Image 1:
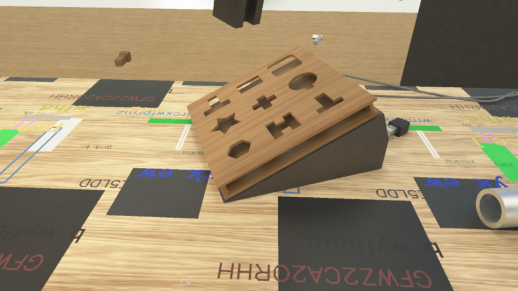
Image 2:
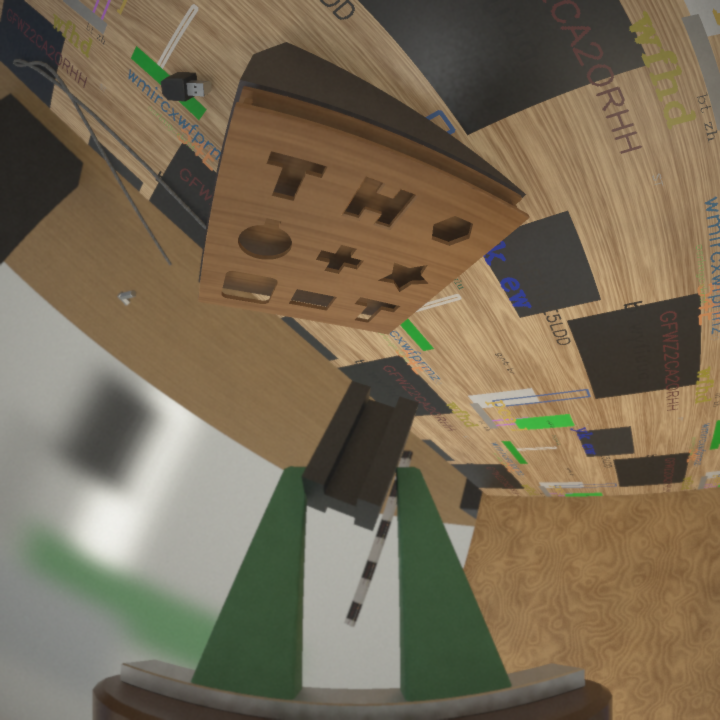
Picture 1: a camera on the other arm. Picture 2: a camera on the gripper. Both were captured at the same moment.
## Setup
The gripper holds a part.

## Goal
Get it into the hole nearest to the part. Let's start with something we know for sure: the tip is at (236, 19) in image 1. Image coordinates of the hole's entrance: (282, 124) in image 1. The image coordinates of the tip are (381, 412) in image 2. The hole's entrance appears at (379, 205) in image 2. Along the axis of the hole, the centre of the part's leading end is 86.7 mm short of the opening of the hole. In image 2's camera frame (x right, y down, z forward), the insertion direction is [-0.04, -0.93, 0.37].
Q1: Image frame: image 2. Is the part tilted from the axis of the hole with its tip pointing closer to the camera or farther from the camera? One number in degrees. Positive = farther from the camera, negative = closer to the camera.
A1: 25

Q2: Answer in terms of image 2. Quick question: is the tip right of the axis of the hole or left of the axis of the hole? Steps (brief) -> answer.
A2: Tip at (381, 412), hole at (379, 205)
Gap along the axis ≈ 86.7 mm
Pushed straight in, it lands at (369, 215)
Its miss has a component of 10.8 px left
Scale that way ≈ 2.32 px/mm
Offset = 10.8 / 2.32 = 4.7 mm
Answer: left

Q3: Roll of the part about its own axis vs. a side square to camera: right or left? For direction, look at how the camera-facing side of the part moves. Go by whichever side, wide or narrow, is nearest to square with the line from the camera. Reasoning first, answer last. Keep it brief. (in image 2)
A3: Across its tip, its midline runs from (350, 401) to (412, 422)
Square to the camera, that would run from (350, 399) to (411, 424)
So it's rolled about 7° left
Answer: left

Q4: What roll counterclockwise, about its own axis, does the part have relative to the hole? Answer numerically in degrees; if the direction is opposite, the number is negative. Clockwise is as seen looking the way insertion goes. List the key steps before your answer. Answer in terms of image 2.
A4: Across its tip, its midline runs from (350, 401) to (412, 422)
Matched to the hole, that would run from (354, 393) to (407, 429)
So it's rolled about 26° counterclockwise
Answer: 26

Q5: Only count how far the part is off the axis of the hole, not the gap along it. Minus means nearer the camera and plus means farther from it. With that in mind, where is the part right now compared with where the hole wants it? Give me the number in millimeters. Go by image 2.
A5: +6.0 mm

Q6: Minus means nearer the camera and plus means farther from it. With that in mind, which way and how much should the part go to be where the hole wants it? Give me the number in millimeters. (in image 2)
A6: -6.0 mm
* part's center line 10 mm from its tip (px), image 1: (238, 4)
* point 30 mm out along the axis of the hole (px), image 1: (269, 94)
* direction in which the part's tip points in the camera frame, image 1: [-0.18, 0.75, 0.63]
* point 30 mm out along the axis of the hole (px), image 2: (384, 259)
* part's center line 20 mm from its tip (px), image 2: (359, 461)
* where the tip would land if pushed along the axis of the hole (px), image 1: (279, 119)
